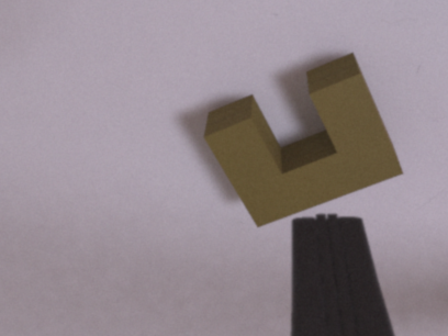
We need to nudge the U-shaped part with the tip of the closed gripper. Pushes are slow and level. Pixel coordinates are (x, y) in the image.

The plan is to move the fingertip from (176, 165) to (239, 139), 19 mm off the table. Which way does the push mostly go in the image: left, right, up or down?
right

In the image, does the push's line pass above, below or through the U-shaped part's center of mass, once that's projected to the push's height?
Above it

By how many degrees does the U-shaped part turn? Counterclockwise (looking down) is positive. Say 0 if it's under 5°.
-12
